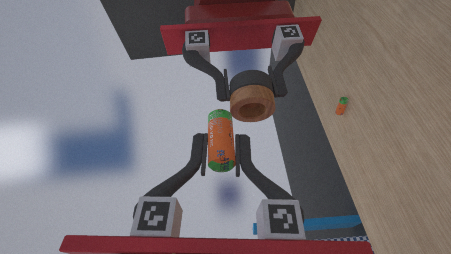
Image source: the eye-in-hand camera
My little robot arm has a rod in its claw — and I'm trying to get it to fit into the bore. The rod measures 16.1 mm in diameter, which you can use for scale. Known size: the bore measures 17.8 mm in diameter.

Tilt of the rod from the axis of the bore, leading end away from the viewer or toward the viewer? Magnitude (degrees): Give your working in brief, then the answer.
If it were straight, the rod would be seen about 58° from end-on
It's seen about 51° from end-on
Its back end leans 58 - 51 = 7° toward the viewer, so its leading end points away from the viewer
Answer: 7° away
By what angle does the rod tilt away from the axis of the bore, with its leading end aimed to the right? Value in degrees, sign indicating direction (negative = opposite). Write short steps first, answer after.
Leading end at (219, 114)
30 mm back along its center line: (221, 154)
If it were straight, that would be at (219, 157)
The difference has a component of 2.1 px to the right
At about 1.68 px/mm, that's 2.1 / 1.68 = 1.2 mm
Its back end leans asin(1.2 / 30) = 2° that way, so its leading end points to the left
Answer: -2
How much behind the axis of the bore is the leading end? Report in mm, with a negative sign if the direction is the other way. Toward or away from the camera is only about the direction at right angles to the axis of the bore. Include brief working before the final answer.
Leading end at (219, 114), bore at (252, 111)
Gap along the axis ≈ 1.5 mm
Pushed straight in, it lands at (219, 112)
Its miss has a component of 0.0 px away from the viewer
Scale that way ≈ 0.81 px/mm
Offset = 0.0 / 0.81 = 0.0 mm
Answer: 0.0
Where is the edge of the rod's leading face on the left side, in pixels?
(210, 115)
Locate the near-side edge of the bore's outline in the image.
(253, 103)
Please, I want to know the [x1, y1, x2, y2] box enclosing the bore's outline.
[239, 103, 266, 118]
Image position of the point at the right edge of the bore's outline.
(266, 110)
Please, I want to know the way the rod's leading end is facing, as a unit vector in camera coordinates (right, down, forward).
[-0.05, -0.82, 0.57]
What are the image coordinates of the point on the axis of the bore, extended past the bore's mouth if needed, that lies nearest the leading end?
(252, 113)
